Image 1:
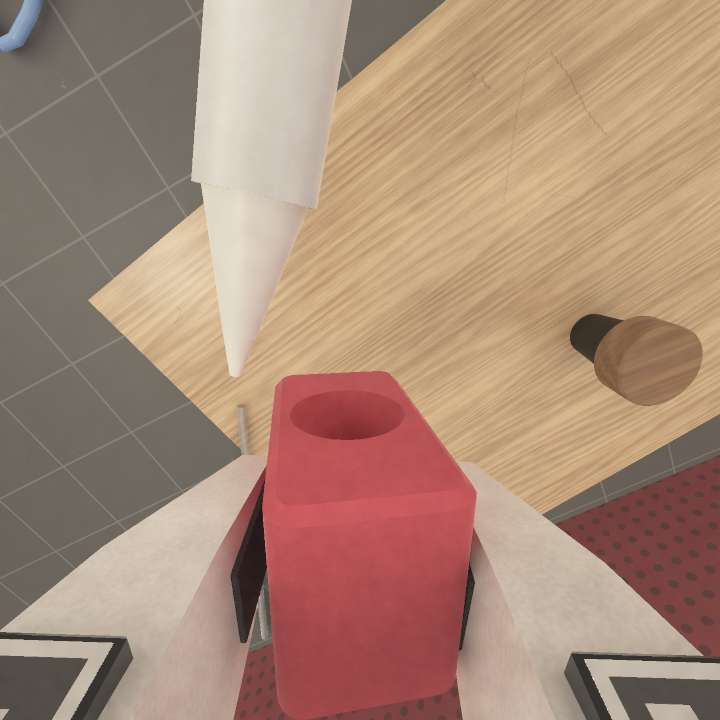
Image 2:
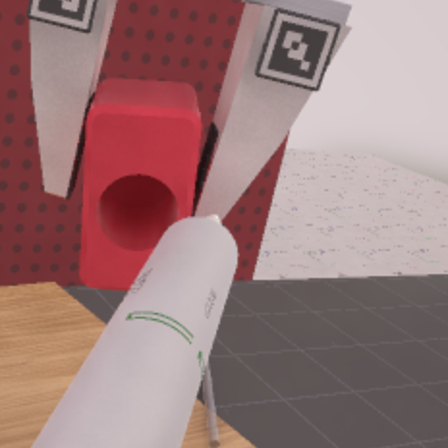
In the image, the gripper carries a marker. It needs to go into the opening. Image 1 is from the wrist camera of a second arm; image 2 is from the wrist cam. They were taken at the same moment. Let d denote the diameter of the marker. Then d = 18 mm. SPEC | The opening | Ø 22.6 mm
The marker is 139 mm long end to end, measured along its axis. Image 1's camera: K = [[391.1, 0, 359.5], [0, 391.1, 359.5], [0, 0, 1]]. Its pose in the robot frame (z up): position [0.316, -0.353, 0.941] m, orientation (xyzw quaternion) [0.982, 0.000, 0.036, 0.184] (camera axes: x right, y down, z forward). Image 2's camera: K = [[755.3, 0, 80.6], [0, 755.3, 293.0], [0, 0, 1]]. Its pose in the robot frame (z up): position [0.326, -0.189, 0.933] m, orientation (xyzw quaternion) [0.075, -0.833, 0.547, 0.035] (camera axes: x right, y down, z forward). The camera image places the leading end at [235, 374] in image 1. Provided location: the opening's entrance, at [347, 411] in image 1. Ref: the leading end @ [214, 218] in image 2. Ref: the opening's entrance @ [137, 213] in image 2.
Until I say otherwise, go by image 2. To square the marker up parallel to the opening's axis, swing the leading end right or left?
left
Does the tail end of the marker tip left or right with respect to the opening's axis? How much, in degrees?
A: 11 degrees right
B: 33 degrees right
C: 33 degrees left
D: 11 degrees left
D
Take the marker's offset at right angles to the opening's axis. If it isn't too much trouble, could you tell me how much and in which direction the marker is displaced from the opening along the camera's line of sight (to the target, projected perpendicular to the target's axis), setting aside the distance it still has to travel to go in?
1.5 mm toward the camera
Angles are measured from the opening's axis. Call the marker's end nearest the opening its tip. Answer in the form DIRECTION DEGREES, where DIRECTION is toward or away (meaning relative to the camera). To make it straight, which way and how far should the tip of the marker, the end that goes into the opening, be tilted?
toward 4
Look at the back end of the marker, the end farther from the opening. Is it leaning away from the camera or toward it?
Toward it
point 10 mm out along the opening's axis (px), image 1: [347, 363]
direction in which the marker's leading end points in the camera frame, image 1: [-0.21, 0.93, 0.31]
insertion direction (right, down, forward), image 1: [-0.01, 0.95, 0.30]
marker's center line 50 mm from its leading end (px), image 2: [181, 289]
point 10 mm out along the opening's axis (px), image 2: [136, 226]
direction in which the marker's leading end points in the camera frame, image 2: [0.29, -0.38, 0.88]
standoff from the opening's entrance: 10.3 mm
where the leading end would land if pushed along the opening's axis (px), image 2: [212, 204]
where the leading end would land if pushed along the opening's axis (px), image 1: [240, 428]
